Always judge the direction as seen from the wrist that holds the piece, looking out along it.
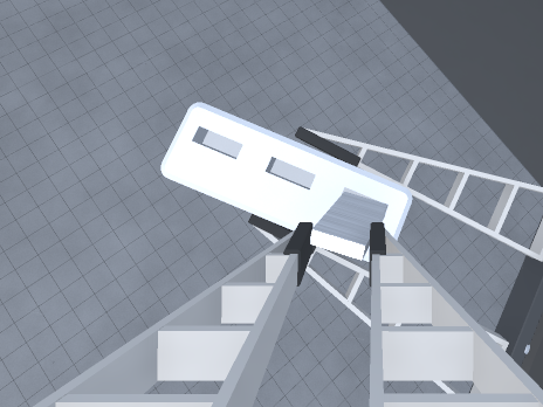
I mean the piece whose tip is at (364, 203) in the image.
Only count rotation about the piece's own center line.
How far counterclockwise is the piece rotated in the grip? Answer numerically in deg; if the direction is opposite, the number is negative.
-13

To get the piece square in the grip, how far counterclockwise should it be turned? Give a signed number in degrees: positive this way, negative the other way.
13
